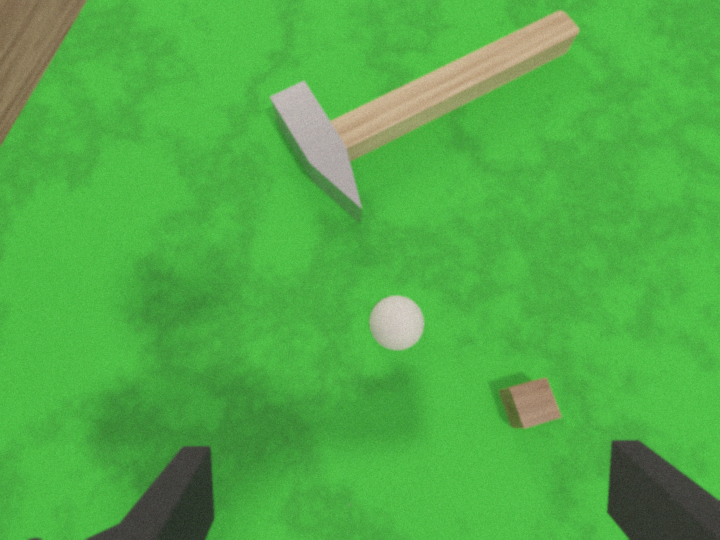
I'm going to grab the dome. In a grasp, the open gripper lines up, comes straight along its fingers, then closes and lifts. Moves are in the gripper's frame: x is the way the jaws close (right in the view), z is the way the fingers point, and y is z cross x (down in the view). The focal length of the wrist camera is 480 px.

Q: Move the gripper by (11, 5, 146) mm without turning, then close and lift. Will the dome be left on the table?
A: Yes
